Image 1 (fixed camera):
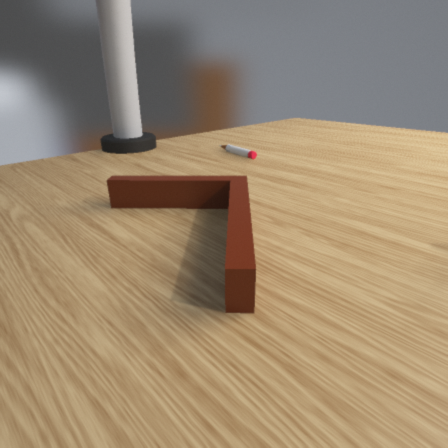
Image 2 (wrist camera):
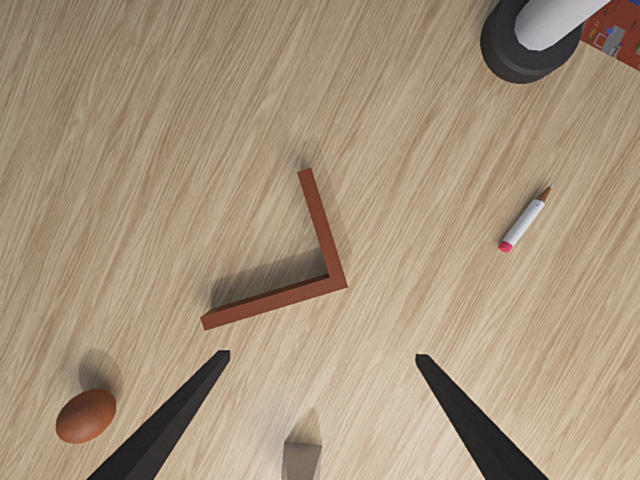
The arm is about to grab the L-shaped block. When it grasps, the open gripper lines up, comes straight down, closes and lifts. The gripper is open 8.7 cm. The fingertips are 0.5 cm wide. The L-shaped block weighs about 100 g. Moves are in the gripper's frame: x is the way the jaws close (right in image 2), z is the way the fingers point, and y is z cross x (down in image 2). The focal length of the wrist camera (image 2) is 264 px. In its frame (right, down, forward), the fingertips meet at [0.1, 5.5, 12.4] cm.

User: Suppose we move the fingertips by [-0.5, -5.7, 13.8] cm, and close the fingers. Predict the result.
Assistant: The fingers miss it, and close on air.

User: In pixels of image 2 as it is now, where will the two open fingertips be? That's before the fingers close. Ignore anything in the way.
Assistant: [275, 228] and [363, 229]

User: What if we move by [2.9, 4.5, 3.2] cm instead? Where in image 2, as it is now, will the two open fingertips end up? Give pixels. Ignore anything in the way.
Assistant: [297, 401] and [442, 404]

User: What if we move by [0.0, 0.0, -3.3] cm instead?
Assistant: [197, 400] and [448, 406]
